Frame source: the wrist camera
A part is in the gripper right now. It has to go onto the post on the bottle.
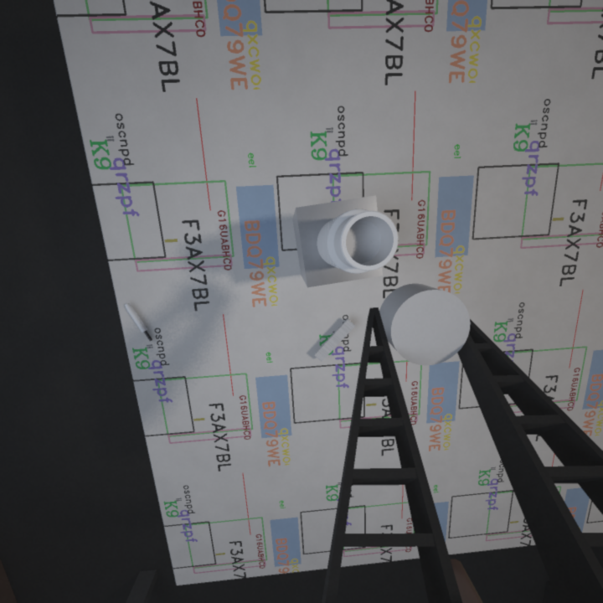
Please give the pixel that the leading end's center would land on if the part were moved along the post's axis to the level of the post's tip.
(402, 311)

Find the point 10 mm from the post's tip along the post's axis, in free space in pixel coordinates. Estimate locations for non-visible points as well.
(376, 241)

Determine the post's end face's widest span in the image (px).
59

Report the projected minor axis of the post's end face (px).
55

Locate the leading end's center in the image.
(412, 317)

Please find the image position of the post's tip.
(369, 241)

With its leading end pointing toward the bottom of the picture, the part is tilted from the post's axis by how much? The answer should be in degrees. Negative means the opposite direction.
-1

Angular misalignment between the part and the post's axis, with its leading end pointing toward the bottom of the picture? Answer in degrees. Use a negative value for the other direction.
-1

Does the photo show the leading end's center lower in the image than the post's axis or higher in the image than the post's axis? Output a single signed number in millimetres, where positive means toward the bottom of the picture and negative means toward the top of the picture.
31

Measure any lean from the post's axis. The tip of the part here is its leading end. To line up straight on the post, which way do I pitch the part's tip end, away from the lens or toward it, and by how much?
Toward the lens, 3°

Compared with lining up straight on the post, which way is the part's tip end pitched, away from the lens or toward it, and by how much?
Away from the lens, 3°

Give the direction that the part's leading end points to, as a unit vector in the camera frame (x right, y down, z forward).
[-0.01, -0.21, 0.98]

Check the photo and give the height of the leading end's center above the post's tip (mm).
11

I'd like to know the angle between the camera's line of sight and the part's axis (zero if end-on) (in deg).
28

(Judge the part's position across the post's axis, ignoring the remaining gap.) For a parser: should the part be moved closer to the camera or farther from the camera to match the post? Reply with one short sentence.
It should be moved closer to the camera.

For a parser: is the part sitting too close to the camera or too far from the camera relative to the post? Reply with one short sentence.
It is too far from the camera.
